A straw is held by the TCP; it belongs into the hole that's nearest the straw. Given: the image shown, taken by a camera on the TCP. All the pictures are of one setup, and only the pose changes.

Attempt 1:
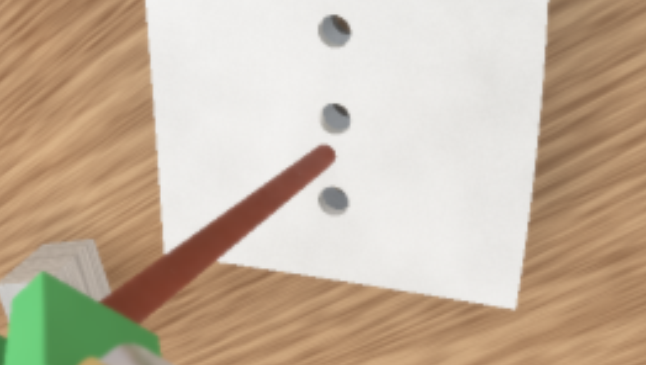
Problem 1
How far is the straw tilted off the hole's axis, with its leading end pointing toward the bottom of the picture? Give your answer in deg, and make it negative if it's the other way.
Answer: 9
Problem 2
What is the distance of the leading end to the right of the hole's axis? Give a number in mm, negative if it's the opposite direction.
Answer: 2

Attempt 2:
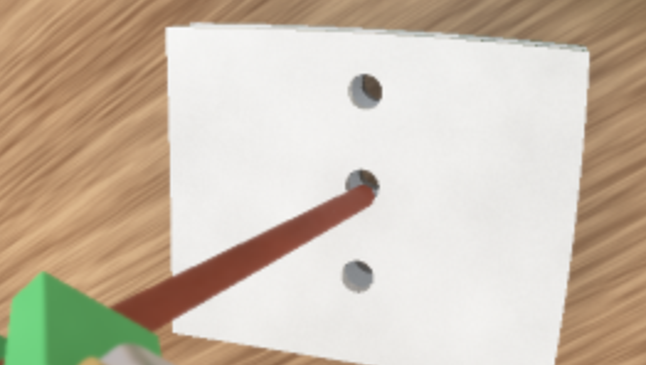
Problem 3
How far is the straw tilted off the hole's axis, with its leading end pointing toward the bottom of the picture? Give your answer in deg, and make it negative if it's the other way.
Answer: 4
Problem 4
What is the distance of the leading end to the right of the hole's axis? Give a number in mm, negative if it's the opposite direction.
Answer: 1

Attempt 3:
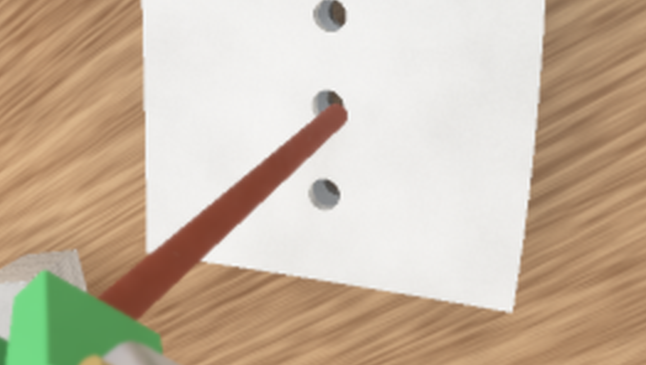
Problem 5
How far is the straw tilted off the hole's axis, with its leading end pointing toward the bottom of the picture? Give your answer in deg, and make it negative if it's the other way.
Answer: -3
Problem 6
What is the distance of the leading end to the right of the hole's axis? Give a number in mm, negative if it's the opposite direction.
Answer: 5
